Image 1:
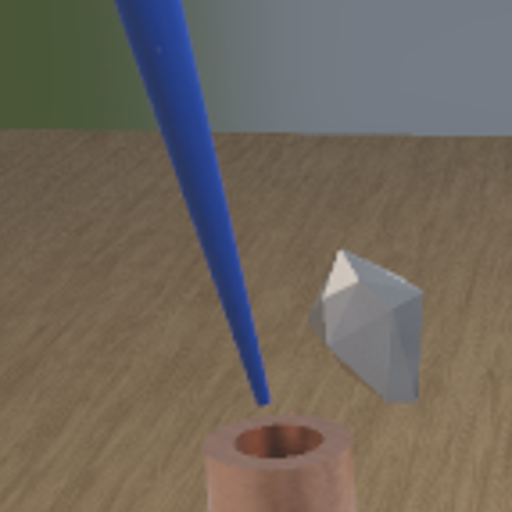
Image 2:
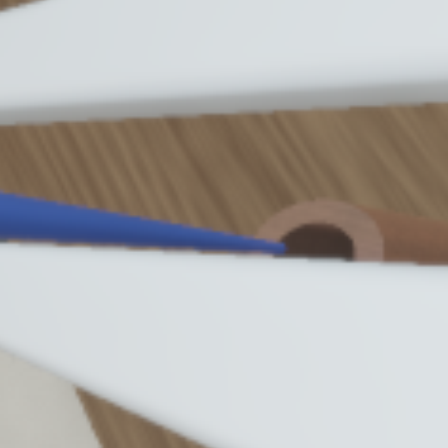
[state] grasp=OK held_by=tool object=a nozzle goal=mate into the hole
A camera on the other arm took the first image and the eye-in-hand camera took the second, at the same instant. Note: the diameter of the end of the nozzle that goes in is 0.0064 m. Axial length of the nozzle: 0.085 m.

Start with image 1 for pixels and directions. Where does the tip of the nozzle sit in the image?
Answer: (264, 403)
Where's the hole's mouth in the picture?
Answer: (278, 441)
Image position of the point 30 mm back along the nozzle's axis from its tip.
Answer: (165, 61)
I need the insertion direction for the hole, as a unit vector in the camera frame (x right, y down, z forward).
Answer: [-0.01, 0.92, 0.39]
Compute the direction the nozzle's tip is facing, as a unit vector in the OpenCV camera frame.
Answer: [0.21, 0.92, 0.32]
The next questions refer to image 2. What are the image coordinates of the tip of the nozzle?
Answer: (280, 248)
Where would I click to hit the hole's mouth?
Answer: (312, 256)
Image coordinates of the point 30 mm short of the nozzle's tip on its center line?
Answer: (34, 219)
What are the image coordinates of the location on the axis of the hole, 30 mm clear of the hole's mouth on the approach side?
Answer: (126, 226)
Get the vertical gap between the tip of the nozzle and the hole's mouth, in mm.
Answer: 3.1 mm
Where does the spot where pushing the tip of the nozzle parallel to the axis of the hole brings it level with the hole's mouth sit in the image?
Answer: (298, 251)
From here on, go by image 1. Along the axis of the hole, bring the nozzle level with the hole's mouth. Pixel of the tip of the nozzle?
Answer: (266, 436)
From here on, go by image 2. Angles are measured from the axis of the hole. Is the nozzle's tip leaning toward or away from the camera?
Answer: It's leaning toward the camera.
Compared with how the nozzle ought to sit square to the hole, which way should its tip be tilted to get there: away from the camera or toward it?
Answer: Away from the camera
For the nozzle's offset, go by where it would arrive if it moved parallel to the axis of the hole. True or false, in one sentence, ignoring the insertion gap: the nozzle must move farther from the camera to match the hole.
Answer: False, it must not move farther from the camera.
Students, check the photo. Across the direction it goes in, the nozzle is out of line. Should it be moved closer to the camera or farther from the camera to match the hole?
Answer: Closer
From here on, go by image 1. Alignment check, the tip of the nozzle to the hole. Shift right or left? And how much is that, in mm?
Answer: Right, 1.0 mm
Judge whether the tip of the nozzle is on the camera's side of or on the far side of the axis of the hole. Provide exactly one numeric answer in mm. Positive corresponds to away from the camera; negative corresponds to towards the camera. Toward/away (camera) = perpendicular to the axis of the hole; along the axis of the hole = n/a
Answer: 1.2
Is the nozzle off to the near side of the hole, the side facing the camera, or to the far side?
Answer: far
